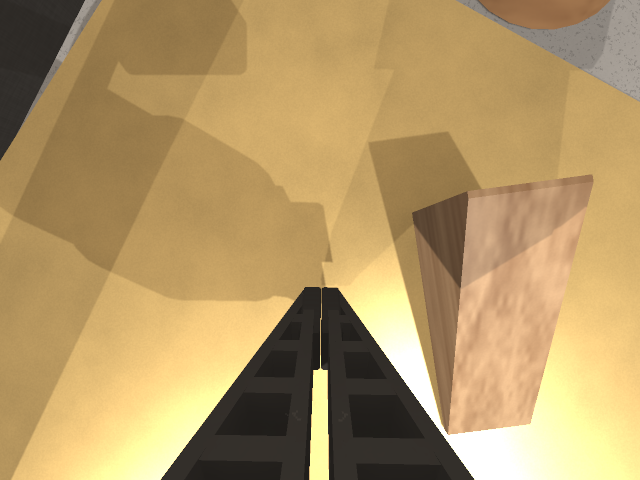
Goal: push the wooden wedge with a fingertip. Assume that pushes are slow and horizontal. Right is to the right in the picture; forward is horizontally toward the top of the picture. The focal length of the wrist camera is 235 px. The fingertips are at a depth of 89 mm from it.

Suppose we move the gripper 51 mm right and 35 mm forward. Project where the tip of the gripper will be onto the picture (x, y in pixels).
(453, 212)

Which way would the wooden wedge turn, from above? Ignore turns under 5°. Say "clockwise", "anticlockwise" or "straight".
clockwise

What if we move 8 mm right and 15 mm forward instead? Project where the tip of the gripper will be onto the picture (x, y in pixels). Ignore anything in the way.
(341, 264)

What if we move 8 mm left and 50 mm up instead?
(272, 374)

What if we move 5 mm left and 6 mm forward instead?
(307, 288)

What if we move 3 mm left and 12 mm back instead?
(312, 337)

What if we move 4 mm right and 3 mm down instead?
(332, 302)
